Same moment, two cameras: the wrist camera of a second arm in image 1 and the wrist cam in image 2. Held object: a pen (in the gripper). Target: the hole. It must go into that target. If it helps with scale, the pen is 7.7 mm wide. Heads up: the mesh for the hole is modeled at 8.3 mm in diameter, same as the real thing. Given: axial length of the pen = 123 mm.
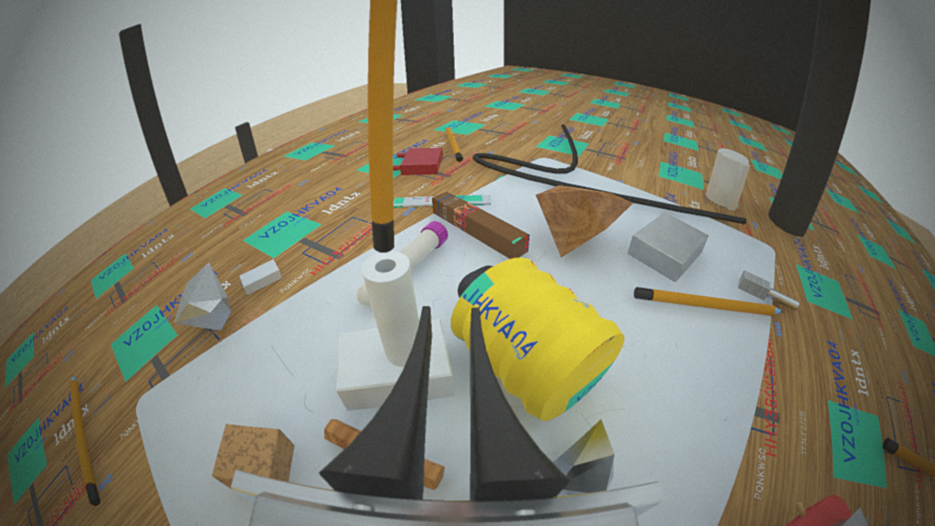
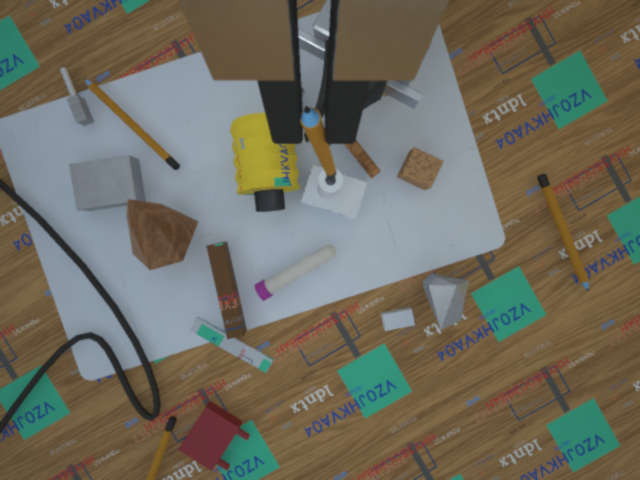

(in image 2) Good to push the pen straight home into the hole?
Not yet. Tilt the pen's rear end 7° to the right, pivoting on its bottom. Move the pen 3.4 mm toward the bottom of the picture. Then guide it straight in.
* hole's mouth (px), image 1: (385, 265)
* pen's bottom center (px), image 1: (384, 248)
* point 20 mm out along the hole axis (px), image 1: (376, 220)
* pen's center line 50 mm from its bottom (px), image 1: (380, 106)
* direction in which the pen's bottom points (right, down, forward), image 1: [-0.08, 0.82, 0.57]
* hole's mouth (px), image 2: (330, 180)
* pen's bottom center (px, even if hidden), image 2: (331, 173)
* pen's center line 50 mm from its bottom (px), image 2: (325, 157)
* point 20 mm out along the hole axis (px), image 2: (332, 175)
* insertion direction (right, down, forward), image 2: [0.00, -0.03, 1.00]
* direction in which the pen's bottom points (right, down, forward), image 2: [0.12, -0.03, 0.99]
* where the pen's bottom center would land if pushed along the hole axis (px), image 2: (330, 175)
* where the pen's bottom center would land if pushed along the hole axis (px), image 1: (388, 270)
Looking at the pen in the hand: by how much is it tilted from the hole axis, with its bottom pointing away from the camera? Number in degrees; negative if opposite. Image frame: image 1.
-2
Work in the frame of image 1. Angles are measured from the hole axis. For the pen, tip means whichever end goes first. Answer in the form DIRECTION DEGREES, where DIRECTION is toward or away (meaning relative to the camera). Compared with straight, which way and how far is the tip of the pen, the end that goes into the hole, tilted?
toward 2
